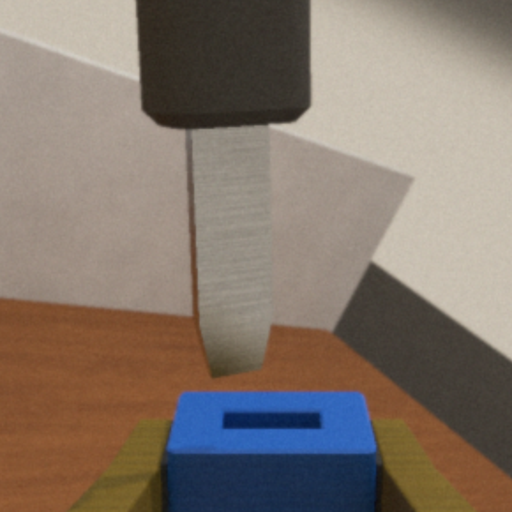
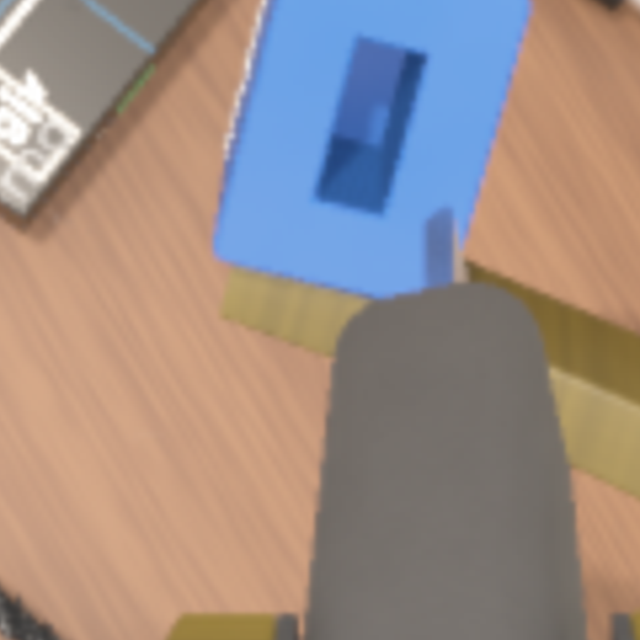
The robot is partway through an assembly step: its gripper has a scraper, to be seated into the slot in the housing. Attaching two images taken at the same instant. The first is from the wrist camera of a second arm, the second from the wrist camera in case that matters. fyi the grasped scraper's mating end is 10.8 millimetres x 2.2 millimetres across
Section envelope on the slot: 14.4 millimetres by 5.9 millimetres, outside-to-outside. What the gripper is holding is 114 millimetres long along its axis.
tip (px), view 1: (235, 372)
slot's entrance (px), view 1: (271, 418)
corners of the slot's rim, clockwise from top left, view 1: (223, 410), (319, 410), (321, 427), (221, 427)
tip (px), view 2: (453, 248)
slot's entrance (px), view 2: (370, 129)
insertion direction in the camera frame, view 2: [-0.06, -0.29, 0.96]
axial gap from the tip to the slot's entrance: 0.011 m
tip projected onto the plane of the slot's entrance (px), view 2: (449, 206)
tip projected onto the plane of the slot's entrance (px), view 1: (236, 443)

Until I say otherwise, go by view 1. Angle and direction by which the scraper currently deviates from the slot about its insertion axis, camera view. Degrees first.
27.0° counterclockwise

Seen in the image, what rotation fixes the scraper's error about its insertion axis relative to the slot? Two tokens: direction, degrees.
clockwise 27.0

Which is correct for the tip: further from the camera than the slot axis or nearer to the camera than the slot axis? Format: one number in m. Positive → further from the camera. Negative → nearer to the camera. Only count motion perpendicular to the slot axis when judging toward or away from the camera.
-0.008

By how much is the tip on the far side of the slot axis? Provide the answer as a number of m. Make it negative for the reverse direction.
-0.008

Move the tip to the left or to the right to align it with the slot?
right

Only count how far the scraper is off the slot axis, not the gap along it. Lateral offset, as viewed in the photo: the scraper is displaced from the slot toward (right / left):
Left

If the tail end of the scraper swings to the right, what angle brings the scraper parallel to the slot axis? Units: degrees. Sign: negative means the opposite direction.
1.2

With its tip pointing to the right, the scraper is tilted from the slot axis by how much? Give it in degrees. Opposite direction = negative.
1.2

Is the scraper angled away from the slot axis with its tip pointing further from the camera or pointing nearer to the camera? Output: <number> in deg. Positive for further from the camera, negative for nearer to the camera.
-2.0

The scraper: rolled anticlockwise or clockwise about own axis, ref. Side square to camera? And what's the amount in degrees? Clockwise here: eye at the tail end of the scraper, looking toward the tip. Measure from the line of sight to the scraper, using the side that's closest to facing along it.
anticlockwise, 24.1°

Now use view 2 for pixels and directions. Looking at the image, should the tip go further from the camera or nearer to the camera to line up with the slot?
nearer

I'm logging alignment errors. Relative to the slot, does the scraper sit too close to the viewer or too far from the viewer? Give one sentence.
It sits too far from the viewer.
